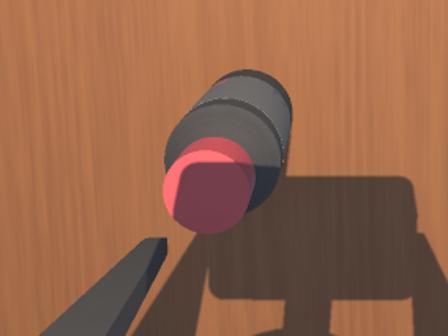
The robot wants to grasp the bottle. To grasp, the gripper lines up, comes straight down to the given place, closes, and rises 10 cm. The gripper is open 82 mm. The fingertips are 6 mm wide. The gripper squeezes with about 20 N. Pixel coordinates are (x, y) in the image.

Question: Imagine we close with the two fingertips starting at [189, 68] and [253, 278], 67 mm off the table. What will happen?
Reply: It's held firmly, and lifts cleanly.
